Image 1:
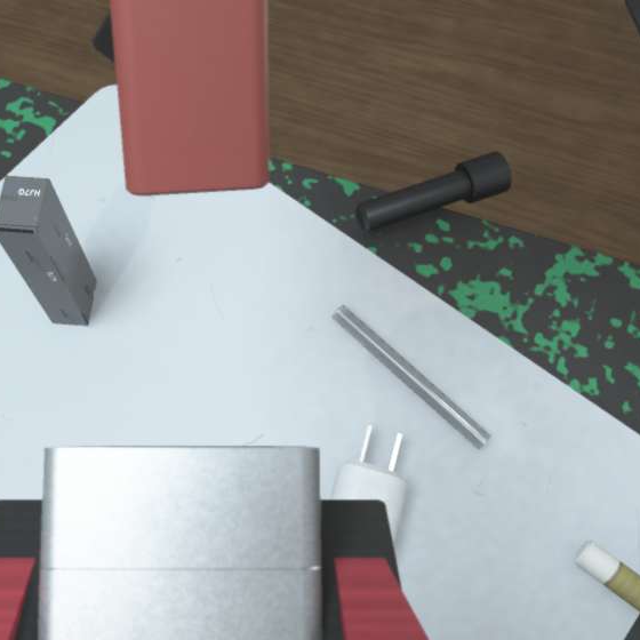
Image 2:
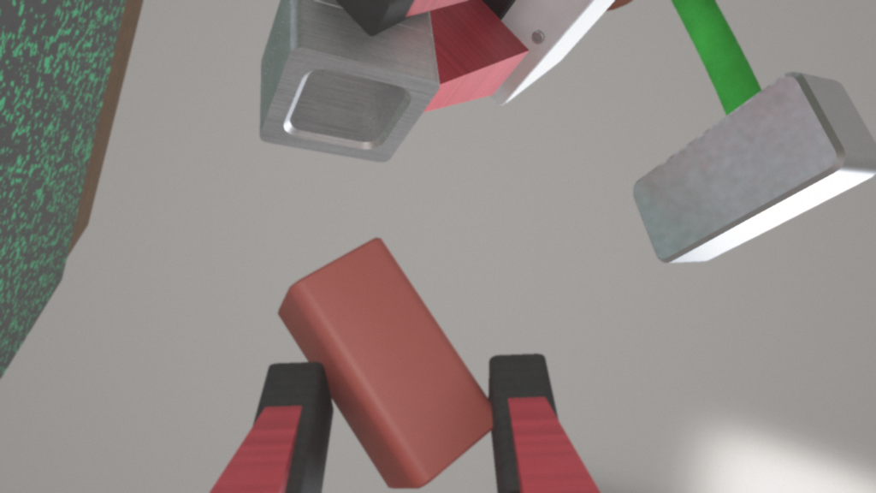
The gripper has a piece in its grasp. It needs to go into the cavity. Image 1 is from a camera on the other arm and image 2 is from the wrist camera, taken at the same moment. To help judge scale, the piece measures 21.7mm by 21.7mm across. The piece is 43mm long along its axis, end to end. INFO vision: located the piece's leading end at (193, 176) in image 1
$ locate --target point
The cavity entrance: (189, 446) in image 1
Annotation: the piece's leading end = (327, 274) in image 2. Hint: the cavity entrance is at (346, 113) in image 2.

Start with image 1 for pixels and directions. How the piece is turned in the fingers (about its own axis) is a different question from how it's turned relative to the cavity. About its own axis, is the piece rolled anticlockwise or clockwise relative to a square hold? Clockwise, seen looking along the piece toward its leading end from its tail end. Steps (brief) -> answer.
Across its leading end, its midline runs from (129, 179) to (257, 172)
Square in the fingers, that would run from (136, 186) to (246, 166)
So it's rolled about 26° clockwise
Answer: clockwise
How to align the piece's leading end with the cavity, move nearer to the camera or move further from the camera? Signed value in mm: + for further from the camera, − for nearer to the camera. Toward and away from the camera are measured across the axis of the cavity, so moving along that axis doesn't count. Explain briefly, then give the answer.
Image 1: leading end at (193, 176), cavity at (189, 446)
Image 2: leading end at (327, 274), cavity at (346, 113)
Let g be the gap along the axis, d the offset away from image 1's camera, and s the offset to the right in image 1
s ≈ 0.3 mm
In image 1 it looks 42.7 mm out along the axis: 1.0 g + 0.01 d = 42.7
In image 2 it looks -5.8 mm across the axis (right is positive): -0.96 d + 0.29 s = -5.8
Solving: g = 42.6 mm, d = 6.1 mm
Answer: -6.1
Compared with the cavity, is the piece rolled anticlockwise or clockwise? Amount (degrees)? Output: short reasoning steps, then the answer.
Across its leading end, its midline runs from (129, 179) to (257, 172)
Matched to the cavity, that would run from (129, 177) to (258, 174)
So it's rolled about 8° anticlockwise
Answer: 8° anticlockwise
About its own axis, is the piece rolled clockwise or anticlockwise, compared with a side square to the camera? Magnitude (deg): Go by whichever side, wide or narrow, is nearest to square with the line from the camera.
4° anticlockwise
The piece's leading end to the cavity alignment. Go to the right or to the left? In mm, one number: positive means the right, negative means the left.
-0.3
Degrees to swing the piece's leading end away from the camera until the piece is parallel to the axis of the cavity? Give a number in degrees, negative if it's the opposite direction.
-32
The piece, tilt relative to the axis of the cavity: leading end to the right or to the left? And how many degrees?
3° right
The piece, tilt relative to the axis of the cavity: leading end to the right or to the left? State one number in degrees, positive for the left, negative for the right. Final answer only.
-3
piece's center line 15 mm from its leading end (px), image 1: (189, 78)
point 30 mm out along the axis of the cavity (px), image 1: (191, 244)
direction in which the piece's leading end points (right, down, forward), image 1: [0.02, 0.91, 0.42]
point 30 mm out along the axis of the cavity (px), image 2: (352, 223)
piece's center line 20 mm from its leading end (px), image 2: (380, 356)
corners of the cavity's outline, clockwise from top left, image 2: (312, 69), (410, 93), (374, 148), (286, 132)
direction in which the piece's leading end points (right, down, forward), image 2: [-0.56, -0.82, 0.10]
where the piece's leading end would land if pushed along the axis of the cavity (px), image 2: (321, 108)
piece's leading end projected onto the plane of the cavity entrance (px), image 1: (191, 446)
